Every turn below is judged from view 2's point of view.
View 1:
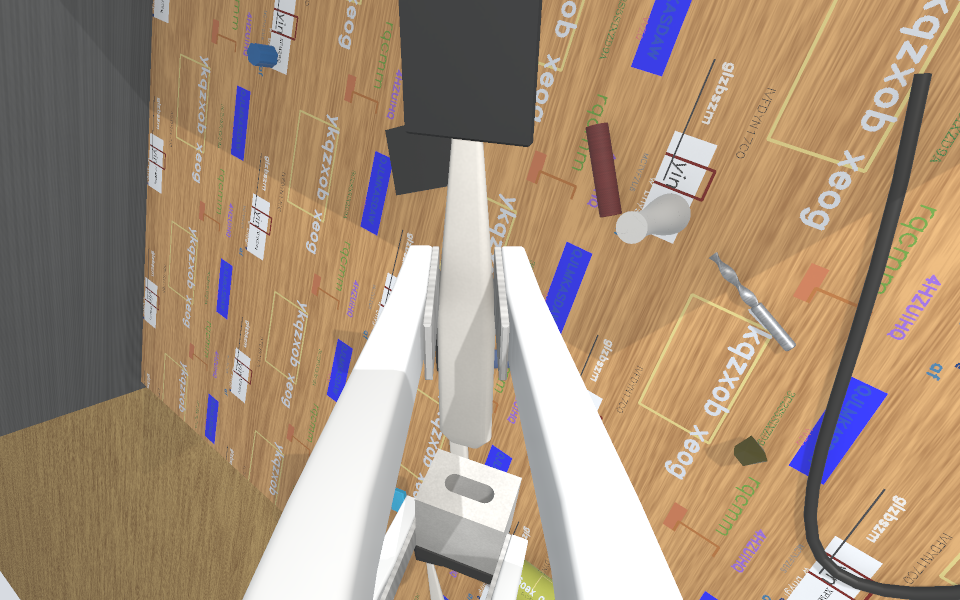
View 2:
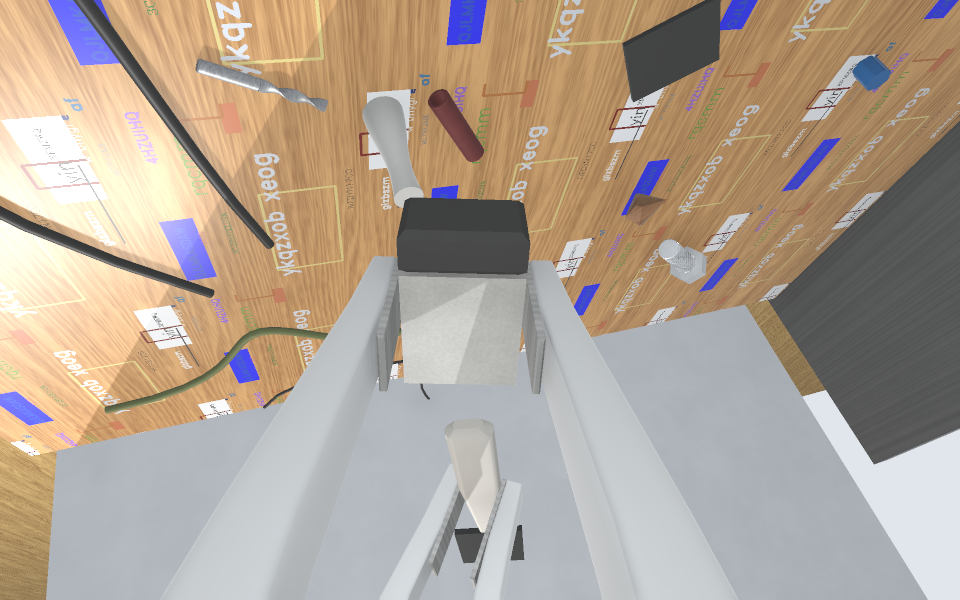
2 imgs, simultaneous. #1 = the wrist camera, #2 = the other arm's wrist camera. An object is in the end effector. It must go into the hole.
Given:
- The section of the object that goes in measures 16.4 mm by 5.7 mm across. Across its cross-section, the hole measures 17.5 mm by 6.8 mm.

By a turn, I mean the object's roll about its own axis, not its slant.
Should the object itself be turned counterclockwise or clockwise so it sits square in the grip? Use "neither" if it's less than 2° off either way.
Clockwise
